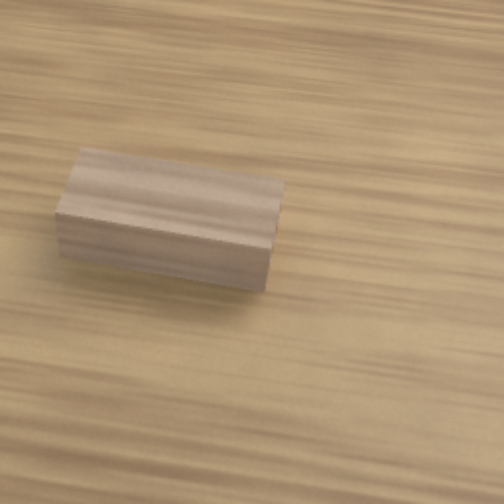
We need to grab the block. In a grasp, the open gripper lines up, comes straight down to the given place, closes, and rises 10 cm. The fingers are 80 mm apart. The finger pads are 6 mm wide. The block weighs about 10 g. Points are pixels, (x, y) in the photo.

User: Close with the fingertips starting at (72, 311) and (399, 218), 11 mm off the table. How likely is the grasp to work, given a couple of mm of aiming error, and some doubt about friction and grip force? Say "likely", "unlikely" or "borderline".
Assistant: unlikely
